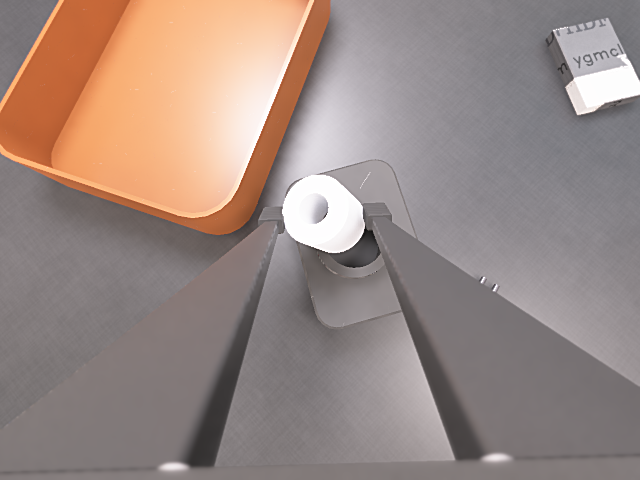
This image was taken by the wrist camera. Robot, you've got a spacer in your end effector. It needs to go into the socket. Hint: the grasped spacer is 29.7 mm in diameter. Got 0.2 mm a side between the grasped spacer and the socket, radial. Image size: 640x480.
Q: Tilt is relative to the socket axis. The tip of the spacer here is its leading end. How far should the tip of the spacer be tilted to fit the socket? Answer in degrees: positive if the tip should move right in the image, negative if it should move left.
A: -21°
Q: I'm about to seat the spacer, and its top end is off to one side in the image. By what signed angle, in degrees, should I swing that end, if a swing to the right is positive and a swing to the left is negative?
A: 21°
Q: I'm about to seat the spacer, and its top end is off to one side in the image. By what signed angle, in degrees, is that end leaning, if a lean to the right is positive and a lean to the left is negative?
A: -21°
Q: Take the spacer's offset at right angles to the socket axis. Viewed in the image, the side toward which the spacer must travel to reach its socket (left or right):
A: Right
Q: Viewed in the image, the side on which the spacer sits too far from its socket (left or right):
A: Left
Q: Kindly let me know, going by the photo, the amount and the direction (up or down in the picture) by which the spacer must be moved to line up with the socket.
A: Down, 6.3 mm
